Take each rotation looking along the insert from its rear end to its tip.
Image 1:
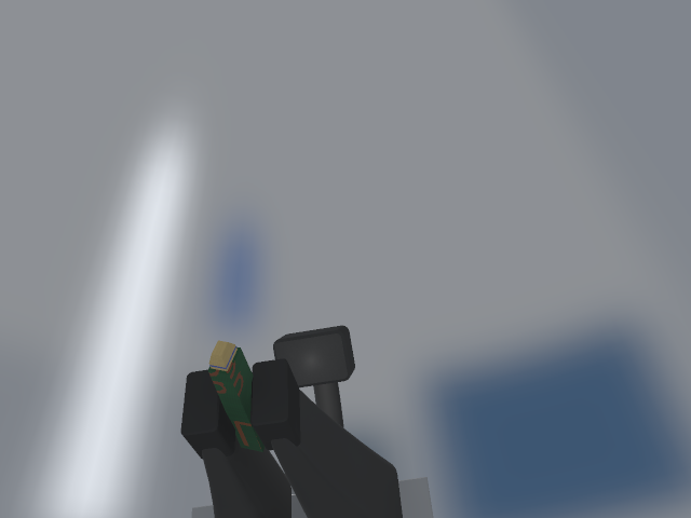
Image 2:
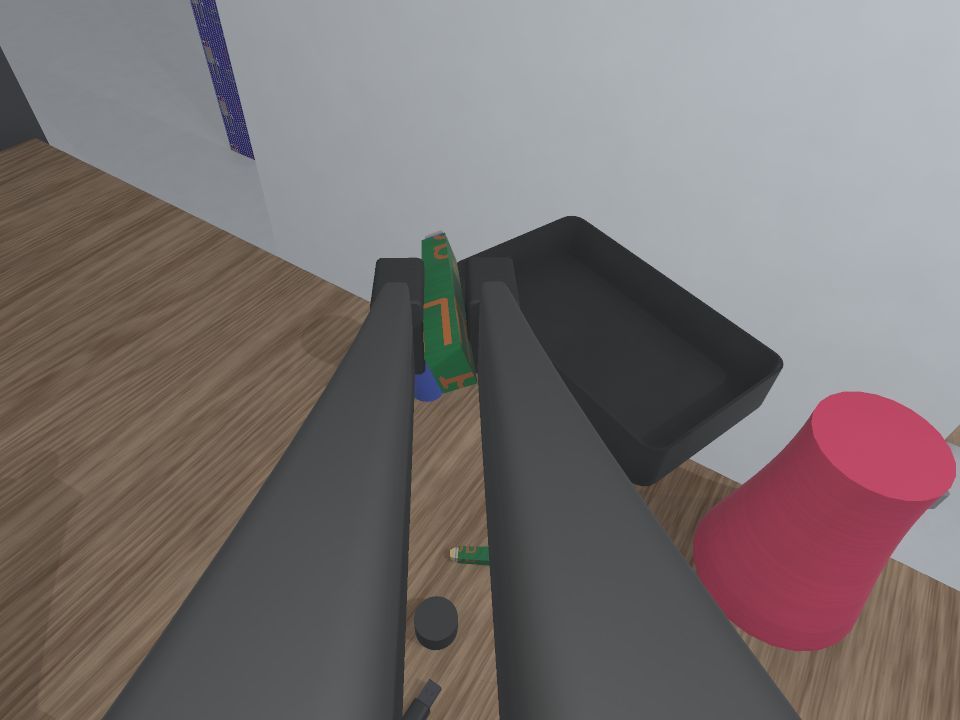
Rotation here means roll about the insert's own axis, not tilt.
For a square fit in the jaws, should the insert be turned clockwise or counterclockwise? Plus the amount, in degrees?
clockwise, 19°
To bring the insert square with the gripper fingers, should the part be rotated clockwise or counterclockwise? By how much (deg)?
clockwise, 19°
